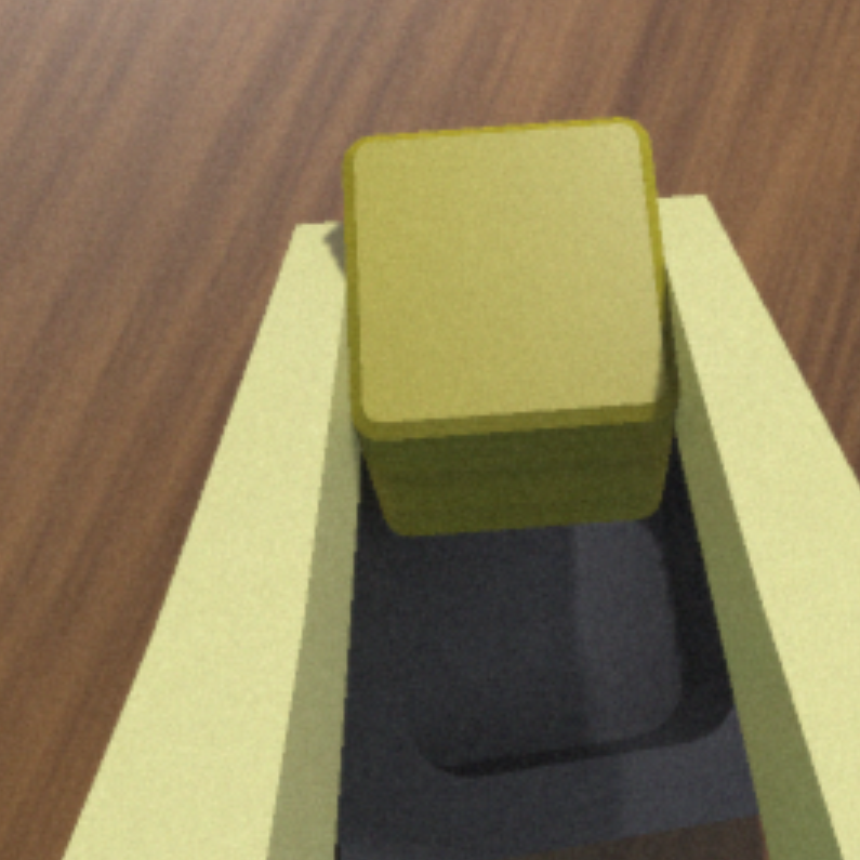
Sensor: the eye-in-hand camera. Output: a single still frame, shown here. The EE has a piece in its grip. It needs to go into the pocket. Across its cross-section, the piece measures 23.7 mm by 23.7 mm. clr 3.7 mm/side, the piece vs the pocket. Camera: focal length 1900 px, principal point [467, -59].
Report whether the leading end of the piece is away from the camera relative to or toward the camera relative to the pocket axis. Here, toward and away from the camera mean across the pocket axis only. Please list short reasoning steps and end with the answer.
Leading end at [514, 393], pocket at [560, 572]
Gap along the axis ≈ 6.2 mm
Pushed straight in, it lands at [495, 401]
Its miss has a component of 22.2 px toward the camera
Scale that way ≈ 10.64 px/mm
Offset = 22.2 / 10.64 = 2.1 mm
Final answer: toward

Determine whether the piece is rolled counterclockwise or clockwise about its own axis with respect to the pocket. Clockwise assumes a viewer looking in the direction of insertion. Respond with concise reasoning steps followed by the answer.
Across its leading end, its midline runs from [391, 402] to [637, 384]
Matched to the pocket, that would run from [392, 413] to [636, 374]
So it's rolled about 5° clockwise
Final answer: clockwise

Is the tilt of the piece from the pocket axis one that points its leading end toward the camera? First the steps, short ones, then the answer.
Leading end at [514, 393]
30 mm back along its center line: [505, 273]
If it were straight, that would be at [628, 345]
The difference has a component of 92.9 px toward the camera
At about 12.75 px/mm, that's 92.9 / 12.75 = 7.3 mm
Its back end leans asin(7.3 / 30) = 14° that way, so its leading end points away from the camera
Final answer: no

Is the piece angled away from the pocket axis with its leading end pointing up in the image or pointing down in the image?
down

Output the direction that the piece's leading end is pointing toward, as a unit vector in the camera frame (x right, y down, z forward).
[0.04, 0.50, 0.86]

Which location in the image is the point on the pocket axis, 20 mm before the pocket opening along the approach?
[636, 563]

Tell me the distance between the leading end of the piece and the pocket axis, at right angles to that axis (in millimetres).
15.8 mm
